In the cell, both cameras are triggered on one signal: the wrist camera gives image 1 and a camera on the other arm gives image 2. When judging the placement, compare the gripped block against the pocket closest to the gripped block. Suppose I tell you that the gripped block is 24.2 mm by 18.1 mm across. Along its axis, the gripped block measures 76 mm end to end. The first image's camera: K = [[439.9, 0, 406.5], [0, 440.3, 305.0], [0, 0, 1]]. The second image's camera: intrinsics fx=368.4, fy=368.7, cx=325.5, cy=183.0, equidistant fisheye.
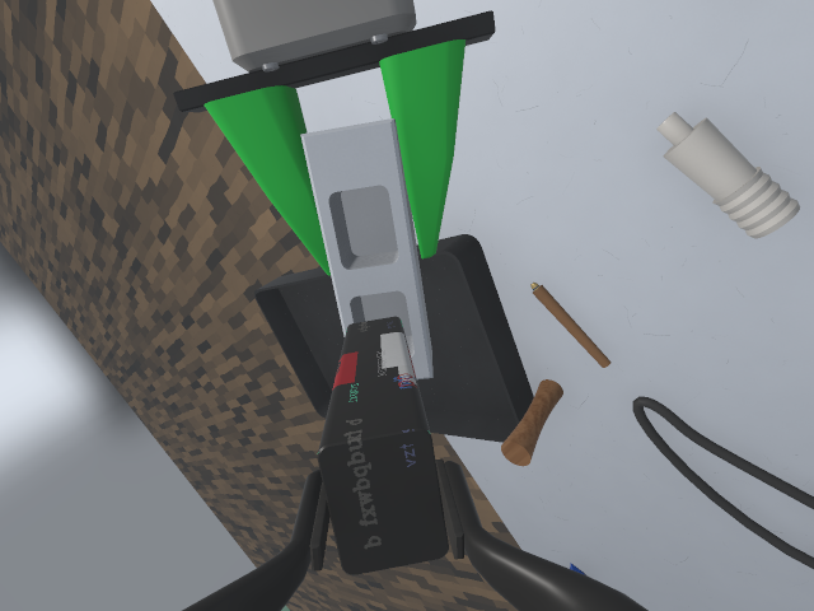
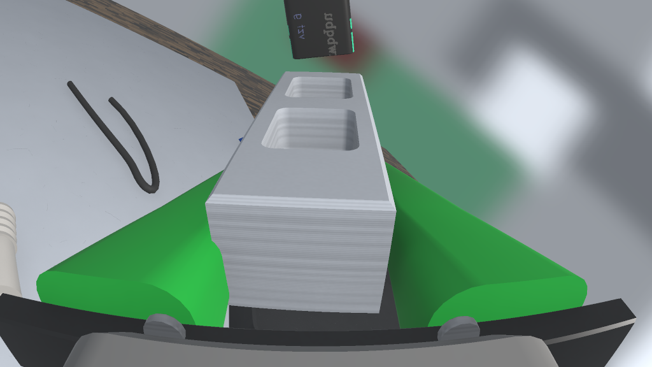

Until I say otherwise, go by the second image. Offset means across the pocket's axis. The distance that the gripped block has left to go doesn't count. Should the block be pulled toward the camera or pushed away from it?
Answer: pulled

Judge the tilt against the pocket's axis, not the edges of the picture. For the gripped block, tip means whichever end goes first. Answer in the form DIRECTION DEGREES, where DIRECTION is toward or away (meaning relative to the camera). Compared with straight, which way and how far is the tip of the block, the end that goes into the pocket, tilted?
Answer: away 6

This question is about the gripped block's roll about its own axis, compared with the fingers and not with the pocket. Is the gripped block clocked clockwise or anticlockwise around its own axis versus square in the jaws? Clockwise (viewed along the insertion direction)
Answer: Anticlockwise

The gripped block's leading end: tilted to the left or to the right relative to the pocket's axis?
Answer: Right

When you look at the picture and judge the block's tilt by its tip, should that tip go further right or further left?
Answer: The tip should go further left.
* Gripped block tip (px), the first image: (379, 355)
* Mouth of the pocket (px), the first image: (382, 328)
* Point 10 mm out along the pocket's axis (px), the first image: (379, 339)
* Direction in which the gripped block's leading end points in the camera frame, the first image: [-0.07, -0.20, 0.98]
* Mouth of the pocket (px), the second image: (320, 86)
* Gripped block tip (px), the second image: (324, 46)
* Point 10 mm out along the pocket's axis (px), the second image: (321, 55)
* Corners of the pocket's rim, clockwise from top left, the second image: (293, 76), (350, 78), (353, 99), (283, 97)
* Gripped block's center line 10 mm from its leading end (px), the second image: (320, 16)
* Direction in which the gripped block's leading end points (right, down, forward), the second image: [0.11, 0.81, 0.58]
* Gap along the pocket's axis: 12 mm
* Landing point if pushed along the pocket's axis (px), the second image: (323, 83)
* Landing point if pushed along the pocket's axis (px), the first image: (382, 340)

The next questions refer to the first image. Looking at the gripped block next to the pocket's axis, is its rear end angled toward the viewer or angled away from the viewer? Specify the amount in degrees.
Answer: Toward, 8°

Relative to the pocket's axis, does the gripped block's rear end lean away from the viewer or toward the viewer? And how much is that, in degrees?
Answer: Toward, 8°

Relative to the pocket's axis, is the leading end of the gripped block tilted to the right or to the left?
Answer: Left
